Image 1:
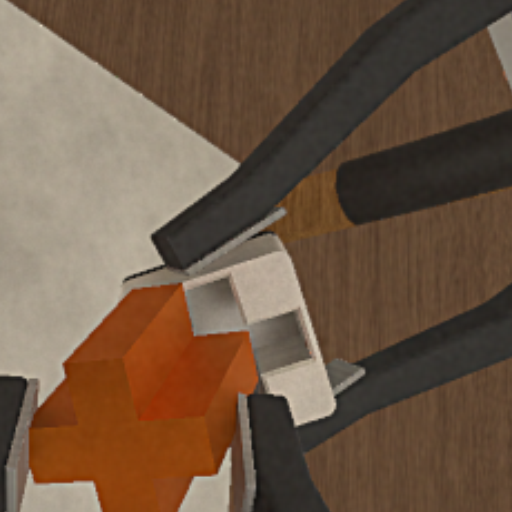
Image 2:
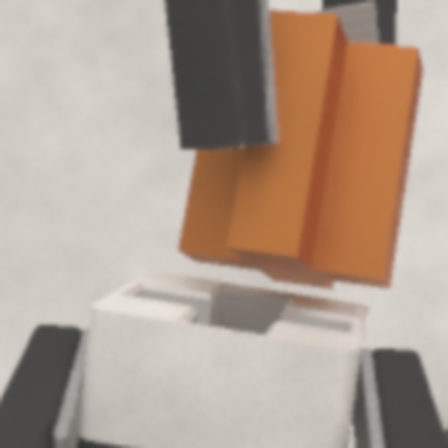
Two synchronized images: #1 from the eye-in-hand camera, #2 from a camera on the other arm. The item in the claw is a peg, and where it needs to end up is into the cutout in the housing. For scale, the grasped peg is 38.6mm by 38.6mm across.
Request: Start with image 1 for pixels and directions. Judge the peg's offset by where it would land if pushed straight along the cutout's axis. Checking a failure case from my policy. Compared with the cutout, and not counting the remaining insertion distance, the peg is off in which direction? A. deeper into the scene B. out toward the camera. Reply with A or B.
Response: B
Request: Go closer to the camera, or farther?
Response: Farther.
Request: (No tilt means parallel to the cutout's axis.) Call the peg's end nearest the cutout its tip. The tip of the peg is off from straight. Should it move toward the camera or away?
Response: away
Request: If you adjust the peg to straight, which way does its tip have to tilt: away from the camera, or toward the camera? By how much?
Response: Away from the camera, 3.9 degrees
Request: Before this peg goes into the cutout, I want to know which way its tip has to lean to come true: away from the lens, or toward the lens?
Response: Away from the lens
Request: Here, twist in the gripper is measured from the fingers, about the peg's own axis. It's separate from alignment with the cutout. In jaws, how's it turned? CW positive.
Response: -17.1°
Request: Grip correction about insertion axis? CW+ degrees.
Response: +17.1°
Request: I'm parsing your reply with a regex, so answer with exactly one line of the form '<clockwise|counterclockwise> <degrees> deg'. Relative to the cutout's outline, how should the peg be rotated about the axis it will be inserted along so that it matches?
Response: counterclockwise 7.2 deg
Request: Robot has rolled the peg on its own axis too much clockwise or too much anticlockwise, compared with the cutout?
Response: clockwise
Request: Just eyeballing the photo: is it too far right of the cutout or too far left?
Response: It's too far left.
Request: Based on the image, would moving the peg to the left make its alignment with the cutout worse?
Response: Yes
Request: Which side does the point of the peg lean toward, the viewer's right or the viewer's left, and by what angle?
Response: The viewer's right, 15.8°
